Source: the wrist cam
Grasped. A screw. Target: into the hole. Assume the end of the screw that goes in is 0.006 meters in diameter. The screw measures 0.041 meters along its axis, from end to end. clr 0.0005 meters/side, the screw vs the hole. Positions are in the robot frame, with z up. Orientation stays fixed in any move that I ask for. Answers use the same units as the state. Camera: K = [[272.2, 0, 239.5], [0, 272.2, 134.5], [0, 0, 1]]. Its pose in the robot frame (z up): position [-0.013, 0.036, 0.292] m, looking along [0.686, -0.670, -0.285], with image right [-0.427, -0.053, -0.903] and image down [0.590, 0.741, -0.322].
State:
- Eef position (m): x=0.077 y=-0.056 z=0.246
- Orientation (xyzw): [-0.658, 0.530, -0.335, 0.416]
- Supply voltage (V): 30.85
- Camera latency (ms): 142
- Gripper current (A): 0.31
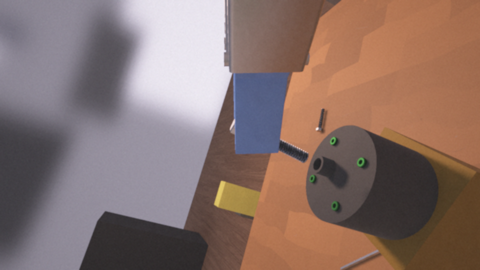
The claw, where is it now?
x=0.077 y=-0.056 z=0.246

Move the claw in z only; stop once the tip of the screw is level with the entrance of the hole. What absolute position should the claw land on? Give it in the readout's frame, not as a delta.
x=0.077 y=-0.056 z=0.235
